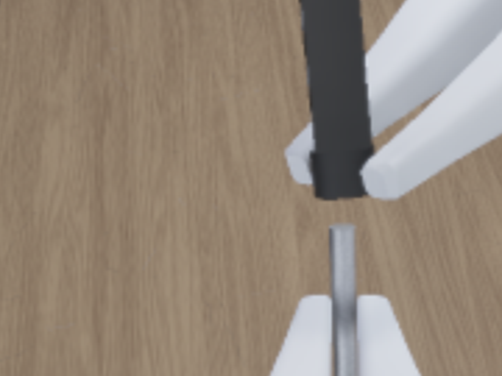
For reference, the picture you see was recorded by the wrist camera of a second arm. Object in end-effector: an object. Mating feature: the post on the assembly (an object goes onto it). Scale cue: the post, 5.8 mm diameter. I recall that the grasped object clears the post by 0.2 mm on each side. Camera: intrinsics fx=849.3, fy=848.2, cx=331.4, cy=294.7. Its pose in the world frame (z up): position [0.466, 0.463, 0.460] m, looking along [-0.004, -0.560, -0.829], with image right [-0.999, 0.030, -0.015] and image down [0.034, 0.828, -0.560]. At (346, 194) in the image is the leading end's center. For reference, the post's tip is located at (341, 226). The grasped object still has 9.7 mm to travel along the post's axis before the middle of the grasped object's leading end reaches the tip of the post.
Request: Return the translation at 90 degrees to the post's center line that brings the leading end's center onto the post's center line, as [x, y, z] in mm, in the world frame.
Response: [0.9, -9.8, -7.6]

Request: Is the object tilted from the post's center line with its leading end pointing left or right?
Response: Right

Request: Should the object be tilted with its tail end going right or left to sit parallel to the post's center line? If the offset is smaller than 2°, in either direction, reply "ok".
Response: Right

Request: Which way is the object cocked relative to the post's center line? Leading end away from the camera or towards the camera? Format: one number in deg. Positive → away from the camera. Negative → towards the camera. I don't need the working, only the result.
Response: -4

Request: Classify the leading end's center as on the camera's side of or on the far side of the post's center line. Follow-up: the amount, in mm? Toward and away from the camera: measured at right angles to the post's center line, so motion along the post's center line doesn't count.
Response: Unclear from this view: somewhere between 17.0 mm to the camera's side and 5.0 mm to the camera's side. A closer look or another angle would help.
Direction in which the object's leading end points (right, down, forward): [0.10, 0.96, 0.25]
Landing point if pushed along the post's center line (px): (347, 240)
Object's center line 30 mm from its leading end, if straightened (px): (342, 40)
